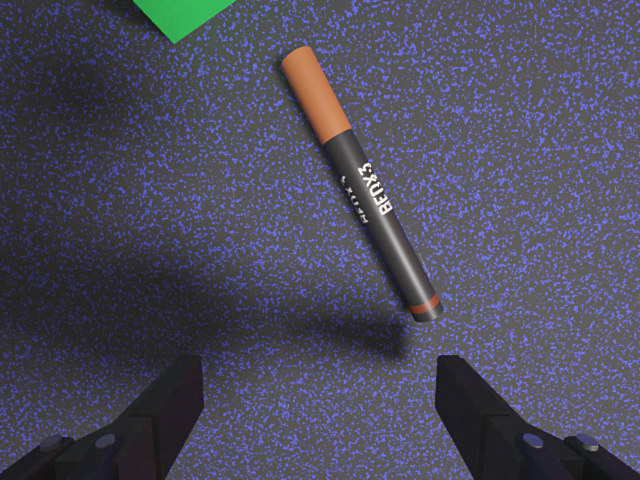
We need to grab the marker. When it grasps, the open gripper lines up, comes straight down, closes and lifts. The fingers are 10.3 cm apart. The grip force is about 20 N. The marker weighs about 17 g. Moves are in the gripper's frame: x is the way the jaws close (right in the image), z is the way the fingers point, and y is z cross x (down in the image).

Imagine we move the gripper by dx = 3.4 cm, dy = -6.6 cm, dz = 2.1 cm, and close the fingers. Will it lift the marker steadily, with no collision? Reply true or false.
false

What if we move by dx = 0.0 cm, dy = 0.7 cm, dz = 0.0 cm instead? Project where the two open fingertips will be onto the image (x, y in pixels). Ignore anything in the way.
(204, 395) and (434, 395)
